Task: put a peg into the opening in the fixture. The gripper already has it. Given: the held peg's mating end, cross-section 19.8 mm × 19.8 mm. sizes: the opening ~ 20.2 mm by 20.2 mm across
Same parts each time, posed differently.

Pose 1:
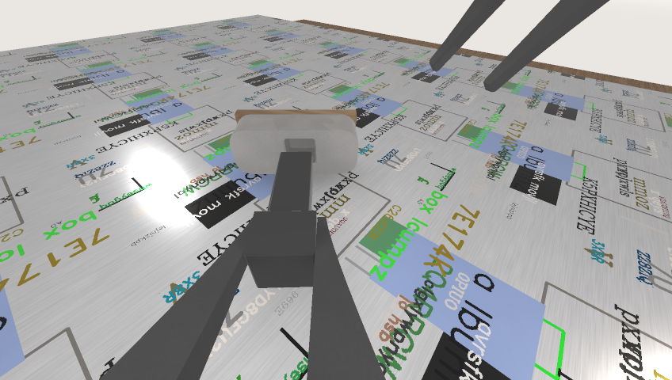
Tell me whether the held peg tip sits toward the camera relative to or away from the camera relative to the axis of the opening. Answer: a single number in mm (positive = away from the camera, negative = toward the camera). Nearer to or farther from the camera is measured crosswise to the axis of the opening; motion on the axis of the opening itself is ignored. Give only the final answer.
-1.6

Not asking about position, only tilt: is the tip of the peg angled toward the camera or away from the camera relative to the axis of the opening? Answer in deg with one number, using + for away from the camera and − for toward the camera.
0.0

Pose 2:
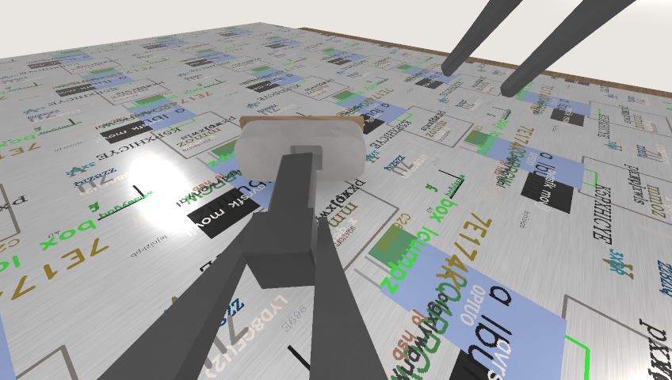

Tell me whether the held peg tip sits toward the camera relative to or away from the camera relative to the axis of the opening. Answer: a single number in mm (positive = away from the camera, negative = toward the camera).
-0.2

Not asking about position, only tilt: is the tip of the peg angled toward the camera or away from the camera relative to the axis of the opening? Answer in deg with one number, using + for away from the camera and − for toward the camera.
0.4

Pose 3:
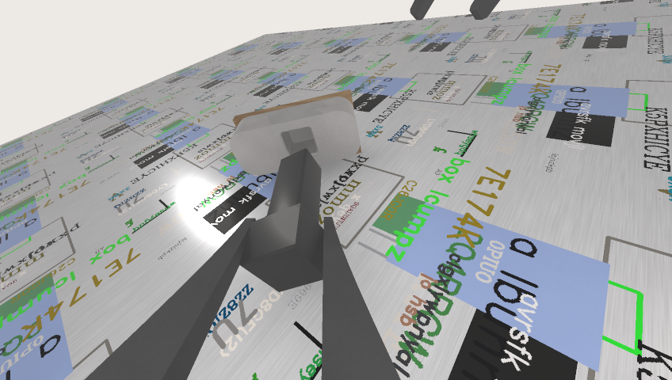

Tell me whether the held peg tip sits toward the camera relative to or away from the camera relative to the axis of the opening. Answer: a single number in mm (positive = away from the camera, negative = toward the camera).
5.6

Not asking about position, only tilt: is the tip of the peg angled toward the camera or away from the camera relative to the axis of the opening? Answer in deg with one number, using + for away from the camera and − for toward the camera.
-0.7

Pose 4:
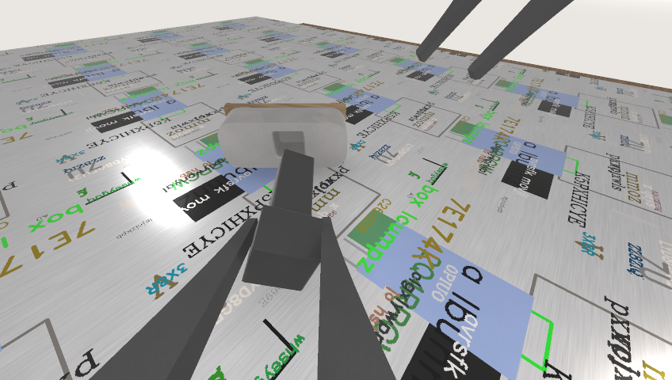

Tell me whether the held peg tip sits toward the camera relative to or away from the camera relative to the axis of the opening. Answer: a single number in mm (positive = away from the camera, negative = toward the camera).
1.6

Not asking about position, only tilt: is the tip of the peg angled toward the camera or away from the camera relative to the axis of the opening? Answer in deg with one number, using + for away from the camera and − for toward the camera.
0.0

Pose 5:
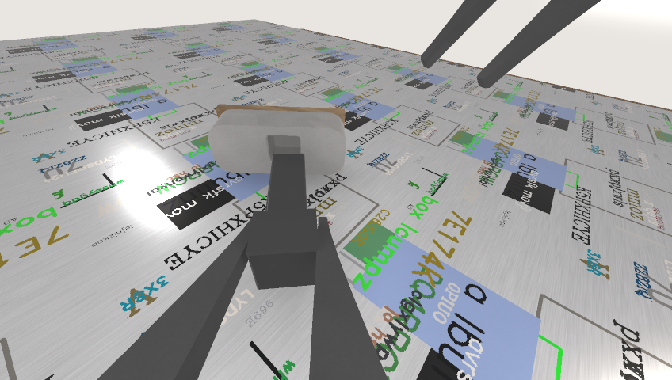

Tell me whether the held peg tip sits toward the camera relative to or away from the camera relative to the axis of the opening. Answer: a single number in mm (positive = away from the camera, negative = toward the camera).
5.3

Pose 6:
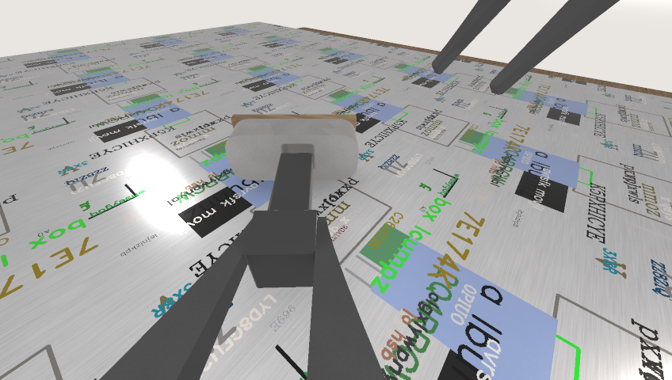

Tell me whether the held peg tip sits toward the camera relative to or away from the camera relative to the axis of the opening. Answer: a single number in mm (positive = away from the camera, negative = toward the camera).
0.0

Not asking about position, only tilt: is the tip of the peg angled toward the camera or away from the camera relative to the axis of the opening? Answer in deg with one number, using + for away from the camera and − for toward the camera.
0.0

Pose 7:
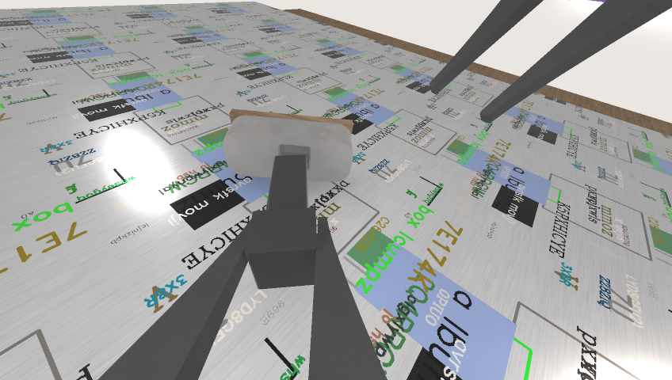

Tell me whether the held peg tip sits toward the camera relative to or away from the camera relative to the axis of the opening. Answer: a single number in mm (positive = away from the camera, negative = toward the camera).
-1.8

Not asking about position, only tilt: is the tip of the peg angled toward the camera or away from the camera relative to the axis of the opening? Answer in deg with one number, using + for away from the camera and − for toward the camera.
5.3

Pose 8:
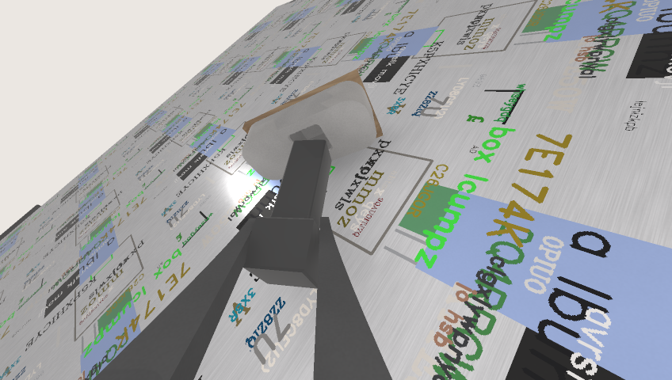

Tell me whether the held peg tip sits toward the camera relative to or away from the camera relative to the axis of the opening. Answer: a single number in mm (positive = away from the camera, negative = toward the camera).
-0.4

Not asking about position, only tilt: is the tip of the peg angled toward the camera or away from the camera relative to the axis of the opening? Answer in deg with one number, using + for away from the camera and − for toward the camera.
-8.6
